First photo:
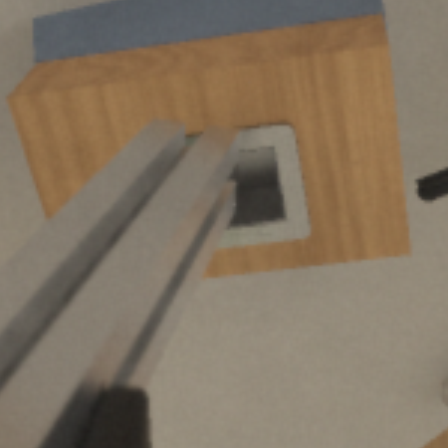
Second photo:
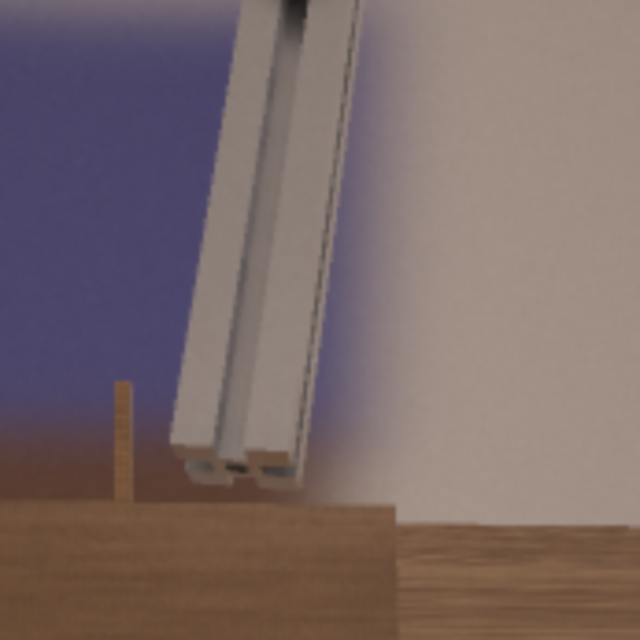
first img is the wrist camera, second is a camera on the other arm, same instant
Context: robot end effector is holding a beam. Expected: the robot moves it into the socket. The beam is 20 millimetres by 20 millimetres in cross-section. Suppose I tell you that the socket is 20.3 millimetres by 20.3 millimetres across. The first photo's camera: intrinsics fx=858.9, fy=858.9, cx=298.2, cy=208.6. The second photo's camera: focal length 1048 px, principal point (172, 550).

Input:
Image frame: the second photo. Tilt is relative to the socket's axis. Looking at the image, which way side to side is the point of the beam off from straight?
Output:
Left

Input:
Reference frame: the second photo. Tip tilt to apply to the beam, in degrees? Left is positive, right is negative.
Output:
-8.3°

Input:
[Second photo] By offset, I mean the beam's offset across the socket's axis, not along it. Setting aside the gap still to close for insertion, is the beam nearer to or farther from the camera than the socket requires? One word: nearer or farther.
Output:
farther

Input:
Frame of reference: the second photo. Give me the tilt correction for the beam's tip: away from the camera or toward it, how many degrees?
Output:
Away from the camera, 4.0°

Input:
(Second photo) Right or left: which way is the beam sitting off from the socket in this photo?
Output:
right

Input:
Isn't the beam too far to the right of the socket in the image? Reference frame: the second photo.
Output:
Yes

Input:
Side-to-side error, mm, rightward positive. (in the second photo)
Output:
15 mm
